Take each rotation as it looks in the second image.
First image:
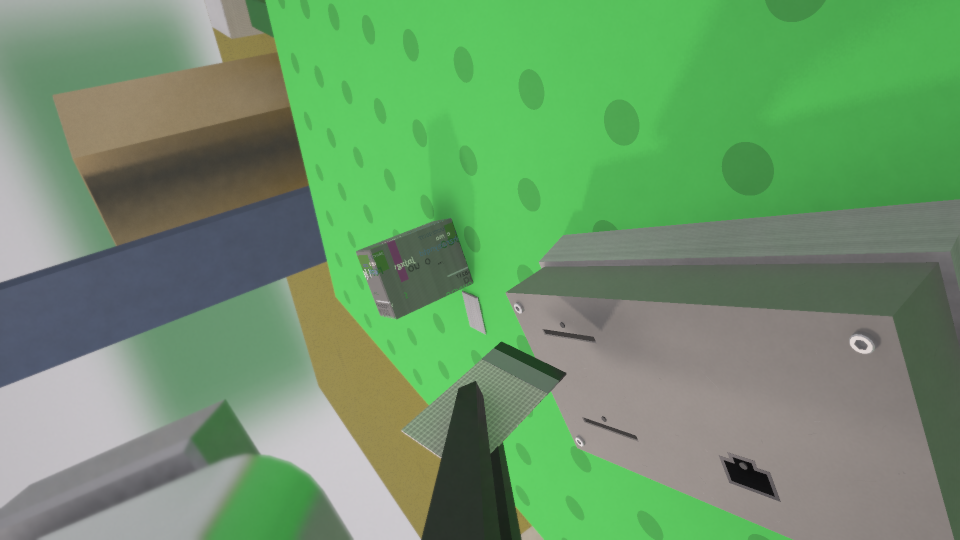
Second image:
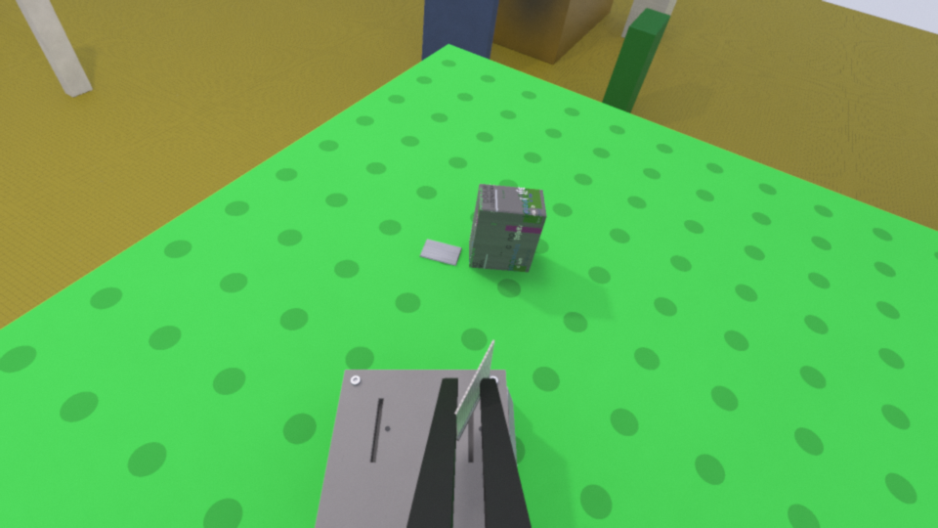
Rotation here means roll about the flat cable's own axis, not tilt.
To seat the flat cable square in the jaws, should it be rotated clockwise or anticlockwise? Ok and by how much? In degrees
27° anticlockwise
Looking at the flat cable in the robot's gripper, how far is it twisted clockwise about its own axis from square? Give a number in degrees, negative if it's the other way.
27
